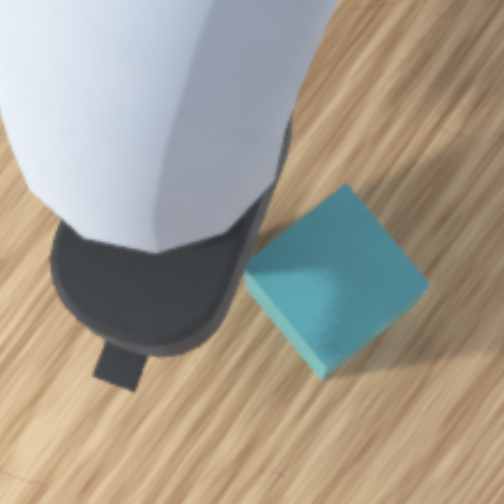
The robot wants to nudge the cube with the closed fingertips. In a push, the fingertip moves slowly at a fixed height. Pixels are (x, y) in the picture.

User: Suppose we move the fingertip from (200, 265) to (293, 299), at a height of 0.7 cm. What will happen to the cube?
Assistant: It slides, and turns counterclockwise by about 10° (seen from above).
